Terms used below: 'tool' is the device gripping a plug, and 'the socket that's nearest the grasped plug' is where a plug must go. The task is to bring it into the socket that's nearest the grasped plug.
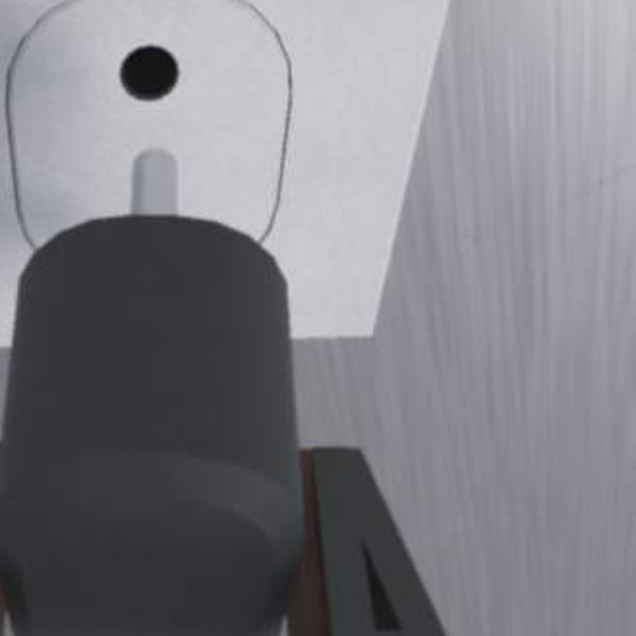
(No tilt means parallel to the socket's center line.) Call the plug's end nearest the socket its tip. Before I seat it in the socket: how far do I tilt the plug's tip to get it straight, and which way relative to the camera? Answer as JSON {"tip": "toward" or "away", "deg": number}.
{"tip": "away", "deg": 4}
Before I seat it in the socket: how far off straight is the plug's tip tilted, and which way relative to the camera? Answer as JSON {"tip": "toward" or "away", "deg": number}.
{"tip": "toward", "deg": 4}
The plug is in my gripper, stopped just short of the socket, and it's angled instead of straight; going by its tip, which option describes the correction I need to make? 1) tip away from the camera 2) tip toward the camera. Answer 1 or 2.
1
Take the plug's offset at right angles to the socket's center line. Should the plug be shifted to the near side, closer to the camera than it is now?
Yes
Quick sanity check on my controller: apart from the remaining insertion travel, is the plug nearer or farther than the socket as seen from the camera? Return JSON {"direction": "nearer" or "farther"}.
{"direction": "farther"}
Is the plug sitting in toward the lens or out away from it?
out
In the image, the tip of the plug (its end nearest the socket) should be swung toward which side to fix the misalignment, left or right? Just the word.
left
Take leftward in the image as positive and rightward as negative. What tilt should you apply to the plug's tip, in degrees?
4°
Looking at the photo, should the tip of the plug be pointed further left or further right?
It should be pointed further left.
